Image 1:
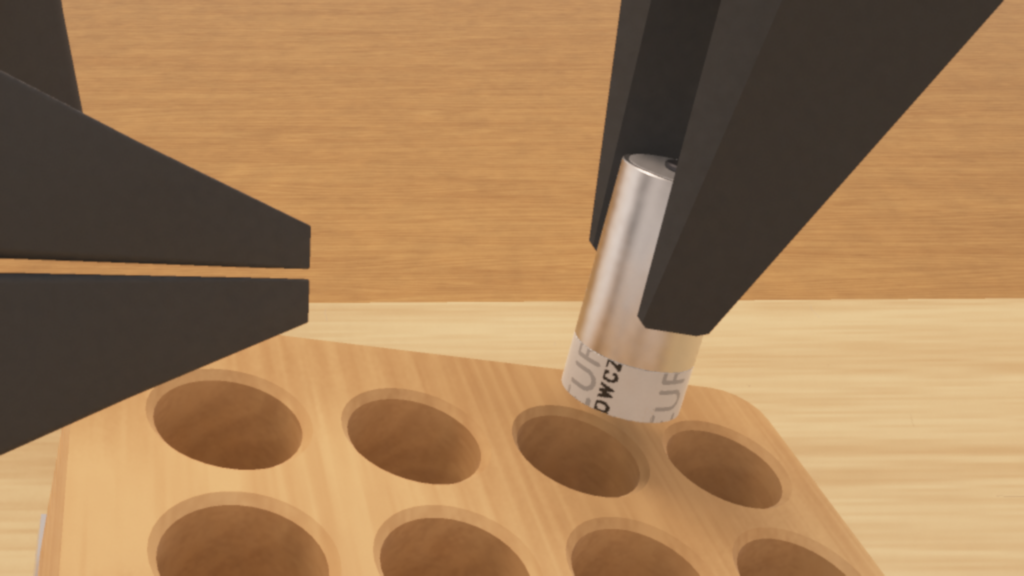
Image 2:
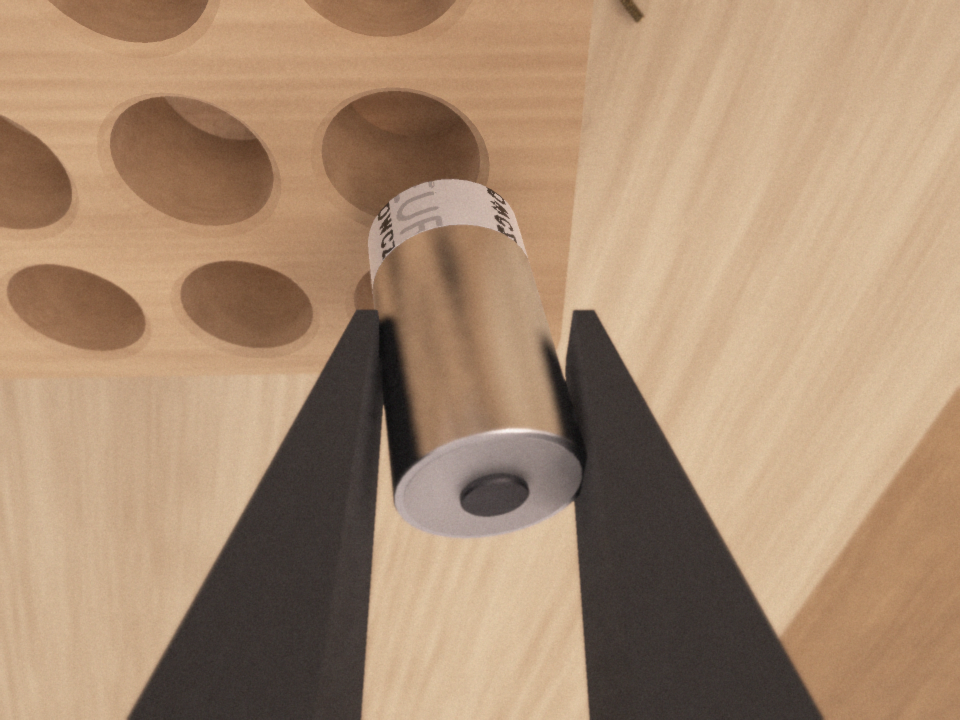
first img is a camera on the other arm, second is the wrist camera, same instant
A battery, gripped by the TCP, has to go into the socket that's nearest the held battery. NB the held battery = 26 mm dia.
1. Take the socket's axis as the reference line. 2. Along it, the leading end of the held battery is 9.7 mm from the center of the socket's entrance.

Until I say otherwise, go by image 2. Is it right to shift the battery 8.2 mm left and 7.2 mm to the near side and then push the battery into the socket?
Not yet. Swing the battery's tail end 9 deg left and 3 deg to the far side, pivoting on its leading end. Then make that move, and guide it straight in.
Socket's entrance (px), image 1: (581, 449)
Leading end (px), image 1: (620, 395)
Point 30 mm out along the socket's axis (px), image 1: (632, 329)
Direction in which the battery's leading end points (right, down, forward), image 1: [-0.24, 0.92, 0.31]
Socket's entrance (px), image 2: (400, 167)
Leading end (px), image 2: (443, 240)
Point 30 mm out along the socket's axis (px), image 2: (388, 294)
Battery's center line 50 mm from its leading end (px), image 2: (493, 491)
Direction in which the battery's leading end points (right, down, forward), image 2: [-0.16, -0.75, 0.65]
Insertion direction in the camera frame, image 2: [0.00, -0.78, 0.63]
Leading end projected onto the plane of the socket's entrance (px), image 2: (445, 204)
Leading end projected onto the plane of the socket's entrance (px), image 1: (604, 431)

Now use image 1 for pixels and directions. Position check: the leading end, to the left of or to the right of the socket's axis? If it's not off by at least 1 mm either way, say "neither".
Right
